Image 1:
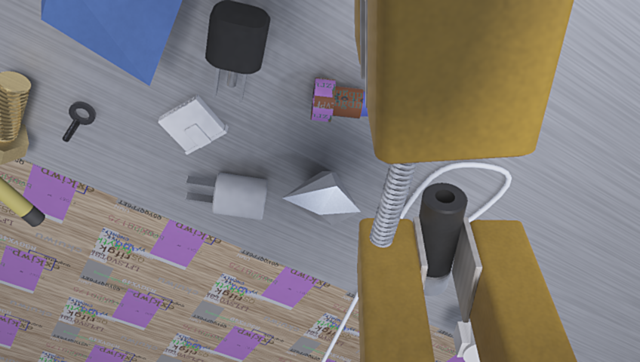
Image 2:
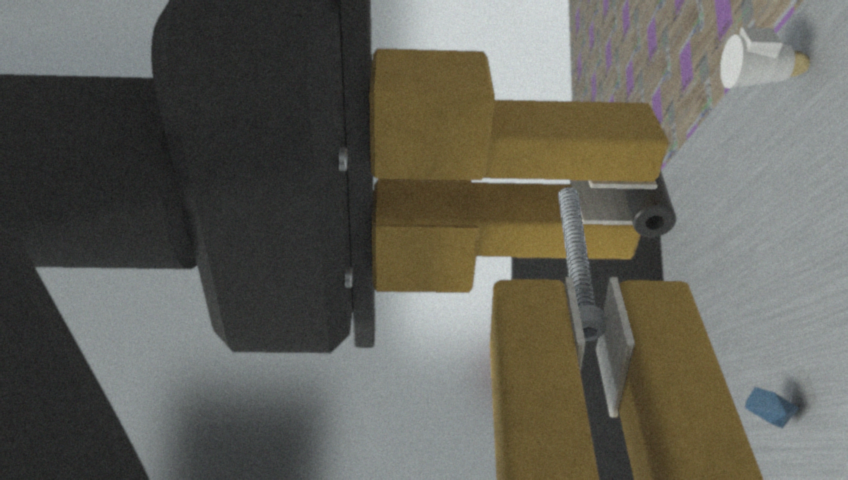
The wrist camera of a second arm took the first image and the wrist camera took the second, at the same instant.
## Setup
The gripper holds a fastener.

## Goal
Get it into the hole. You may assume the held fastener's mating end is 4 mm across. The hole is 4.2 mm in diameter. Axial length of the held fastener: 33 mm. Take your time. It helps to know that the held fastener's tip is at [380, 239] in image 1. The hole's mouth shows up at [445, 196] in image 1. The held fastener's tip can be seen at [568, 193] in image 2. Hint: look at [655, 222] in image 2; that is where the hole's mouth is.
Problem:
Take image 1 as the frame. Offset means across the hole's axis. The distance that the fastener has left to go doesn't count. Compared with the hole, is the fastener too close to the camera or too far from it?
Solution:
Too close
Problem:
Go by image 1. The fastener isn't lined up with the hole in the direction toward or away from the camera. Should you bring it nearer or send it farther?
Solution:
Farther
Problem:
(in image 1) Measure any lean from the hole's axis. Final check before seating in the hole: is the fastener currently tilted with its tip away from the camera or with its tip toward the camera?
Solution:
It is tilted with its tip 4° toward the camera.
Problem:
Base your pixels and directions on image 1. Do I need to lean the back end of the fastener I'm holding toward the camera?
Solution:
Yes.
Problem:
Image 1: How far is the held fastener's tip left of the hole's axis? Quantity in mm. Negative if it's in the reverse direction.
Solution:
10.5
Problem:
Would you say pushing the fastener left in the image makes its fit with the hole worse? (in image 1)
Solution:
Yes
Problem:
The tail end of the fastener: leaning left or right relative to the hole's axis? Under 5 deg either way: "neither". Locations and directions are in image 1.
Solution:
right
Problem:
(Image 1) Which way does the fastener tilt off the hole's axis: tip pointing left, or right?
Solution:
left
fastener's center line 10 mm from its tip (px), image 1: [394, 194]
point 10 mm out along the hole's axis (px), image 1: [452, 160]
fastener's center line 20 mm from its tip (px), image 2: [579, 271]
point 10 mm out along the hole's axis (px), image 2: [663, 251]
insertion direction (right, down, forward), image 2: [0.06, -0.65, 0.75]
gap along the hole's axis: 12.5 mm
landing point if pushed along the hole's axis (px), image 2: [562, 158]
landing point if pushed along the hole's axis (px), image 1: [376, 285]
